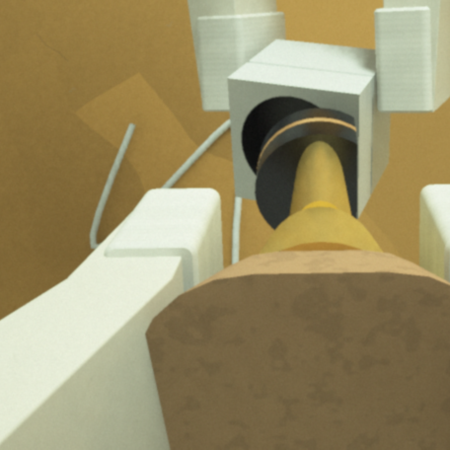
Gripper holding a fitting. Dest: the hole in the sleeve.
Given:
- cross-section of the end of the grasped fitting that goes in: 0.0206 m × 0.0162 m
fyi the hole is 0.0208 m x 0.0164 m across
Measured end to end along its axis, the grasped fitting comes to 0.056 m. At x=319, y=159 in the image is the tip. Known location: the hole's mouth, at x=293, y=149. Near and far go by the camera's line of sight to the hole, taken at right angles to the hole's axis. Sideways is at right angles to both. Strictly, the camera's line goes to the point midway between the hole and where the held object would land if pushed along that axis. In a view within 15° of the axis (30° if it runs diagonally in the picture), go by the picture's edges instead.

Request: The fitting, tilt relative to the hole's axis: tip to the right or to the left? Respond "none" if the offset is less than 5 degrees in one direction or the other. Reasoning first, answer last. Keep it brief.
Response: Tip at x=319, y=159
50 mm back along its center line: x=323, y=391
If it were straight, that would be at x=167, y=365
The difference has a component of 136.4 px to the right
At about 9.34 px/mm, that's 136.4 / 9.34 = 14.6 mm
Its back end leans asin(14.6 / 50) = 17° that way, so its tip points to the left
Answer: left
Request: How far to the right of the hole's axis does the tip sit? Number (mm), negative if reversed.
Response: +4.8
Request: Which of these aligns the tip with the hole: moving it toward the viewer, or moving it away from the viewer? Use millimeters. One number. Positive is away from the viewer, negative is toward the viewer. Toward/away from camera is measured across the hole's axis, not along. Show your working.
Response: Tip at x=319, y=159, hole at x=293, y=149
Gap along the axis ≈ 5.2 mm
Pushed straight in, it lands at x=329, y=146
Its miss has a component of 24.2 px toward the viewer
Scale that way ≈ 4.65 px/mm
Offset = 24.2 / 4.65 = 5.2 mm
Answer: +5.2
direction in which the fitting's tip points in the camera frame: [0.00, -0.41, 0.91]
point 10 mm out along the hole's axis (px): x=271, y=174
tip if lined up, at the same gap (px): x=282, y=161
